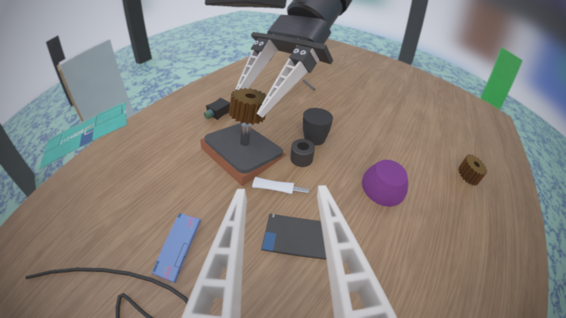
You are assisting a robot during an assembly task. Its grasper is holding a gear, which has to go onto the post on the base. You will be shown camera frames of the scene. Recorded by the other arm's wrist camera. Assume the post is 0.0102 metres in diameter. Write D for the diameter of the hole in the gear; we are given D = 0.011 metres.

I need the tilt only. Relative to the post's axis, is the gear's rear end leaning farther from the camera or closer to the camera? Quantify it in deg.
2.9° closer

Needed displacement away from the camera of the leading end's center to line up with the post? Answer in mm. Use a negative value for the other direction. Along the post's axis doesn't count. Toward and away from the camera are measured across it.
0

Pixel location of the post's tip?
[246, 124]

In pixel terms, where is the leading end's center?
[247, 114]

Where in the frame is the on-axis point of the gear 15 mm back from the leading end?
[249, 101]

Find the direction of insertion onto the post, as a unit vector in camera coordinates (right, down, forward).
[-0.17, 0.79, 0.59]

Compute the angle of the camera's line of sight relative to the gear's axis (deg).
60.5

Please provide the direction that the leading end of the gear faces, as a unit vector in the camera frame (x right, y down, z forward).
[-0.22, 0.75, 0.62]

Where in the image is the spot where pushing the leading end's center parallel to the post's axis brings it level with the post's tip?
[246, 124]

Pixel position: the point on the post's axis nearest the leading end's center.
[247, 114]

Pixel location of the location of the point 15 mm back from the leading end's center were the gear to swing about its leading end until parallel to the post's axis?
[248, 101]
